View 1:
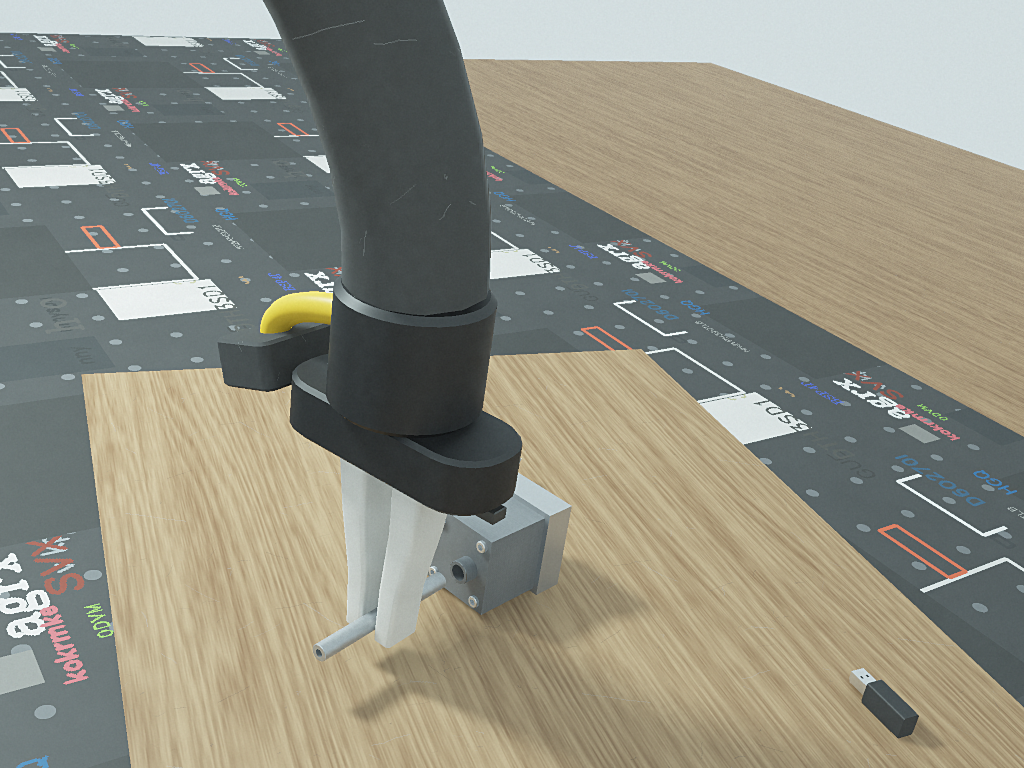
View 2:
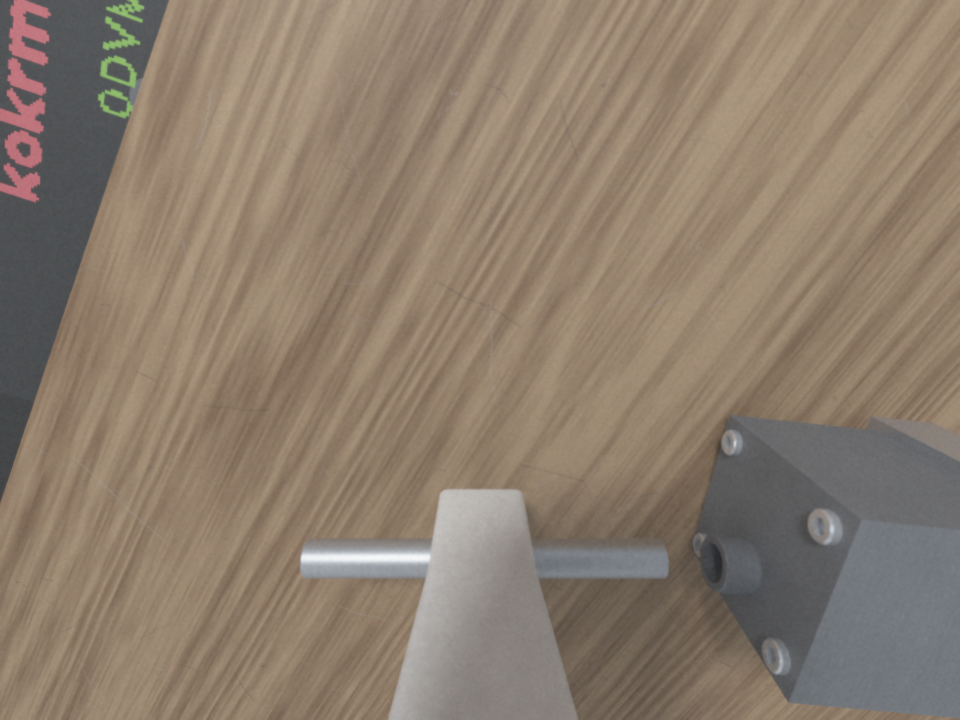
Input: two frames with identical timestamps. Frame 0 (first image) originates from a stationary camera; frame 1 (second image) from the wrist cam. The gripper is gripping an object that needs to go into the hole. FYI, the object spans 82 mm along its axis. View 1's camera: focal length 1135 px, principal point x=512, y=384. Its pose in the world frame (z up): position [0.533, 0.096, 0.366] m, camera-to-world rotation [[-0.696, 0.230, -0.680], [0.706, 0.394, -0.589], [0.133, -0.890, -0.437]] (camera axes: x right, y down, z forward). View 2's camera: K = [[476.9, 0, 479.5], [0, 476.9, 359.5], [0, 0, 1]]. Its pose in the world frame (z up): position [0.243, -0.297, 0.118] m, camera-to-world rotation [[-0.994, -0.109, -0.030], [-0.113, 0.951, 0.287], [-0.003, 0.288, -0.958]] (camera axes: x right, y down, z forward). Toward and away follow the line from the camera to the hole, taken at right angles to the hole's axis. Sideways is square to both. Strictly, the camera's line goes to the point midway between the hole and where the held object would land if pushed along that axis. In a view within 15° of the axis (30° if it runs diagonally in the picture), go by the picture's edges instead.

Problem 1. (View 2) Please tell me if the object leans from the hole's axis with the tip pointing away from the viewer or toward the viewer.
toward
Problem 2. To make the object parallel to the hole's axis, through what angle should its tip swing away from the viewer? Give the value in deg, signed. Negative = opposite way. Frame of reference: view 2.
4
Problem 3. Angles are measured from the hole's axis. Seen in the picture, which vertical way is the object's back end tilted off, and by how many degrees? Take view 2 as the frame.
Down, 5°
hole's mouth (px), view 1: x=457, y=572
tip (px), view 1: x=439, y=580
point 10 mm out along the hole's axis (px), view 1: x=443, y=579
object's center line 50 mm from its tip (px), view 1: x=369, y=622
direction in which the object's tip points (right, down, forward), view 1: [0.61, -0.27, 0.74]
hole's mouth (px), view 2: x=712, y=562
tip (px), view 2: x=661, y=558
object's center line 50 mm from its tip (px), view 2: x=445, y=558
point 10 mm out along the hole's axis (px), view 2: x=670, y=558
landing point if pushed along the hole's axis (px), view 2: x=713, y=563
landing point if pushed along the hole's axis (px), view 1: x=457, y=571
